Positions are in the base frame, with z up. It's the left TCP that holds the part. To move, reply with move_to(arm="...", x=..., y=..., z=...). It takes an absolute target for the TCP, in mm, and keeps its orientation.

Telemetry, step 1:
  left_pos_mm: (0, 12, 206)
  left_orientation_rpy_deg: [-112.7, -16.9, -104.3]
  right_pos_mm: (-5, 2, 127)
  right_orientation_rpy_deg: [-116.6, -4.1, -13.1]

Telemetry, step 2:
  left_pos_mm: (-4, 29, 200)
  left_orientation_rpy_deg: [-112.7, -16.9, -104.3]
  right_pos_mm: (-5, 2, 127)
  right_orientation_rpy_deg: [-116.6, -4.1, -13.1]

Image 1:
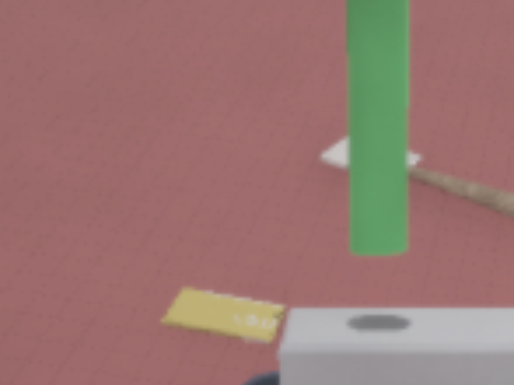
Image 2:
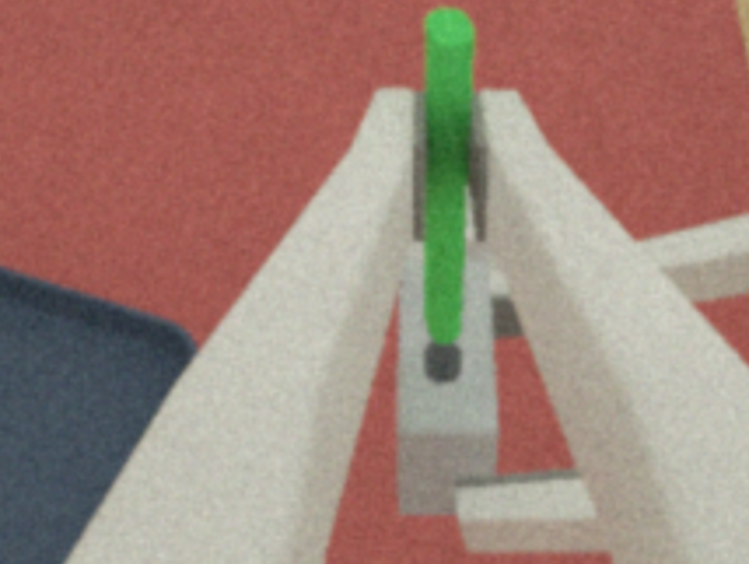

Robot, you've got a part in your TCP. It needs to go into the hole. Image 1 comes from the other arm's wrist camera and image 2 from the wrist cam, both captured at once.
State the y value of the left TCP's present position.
29 mm
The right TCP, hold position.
move_to(arm="right", x=-5, y=2, z=127)
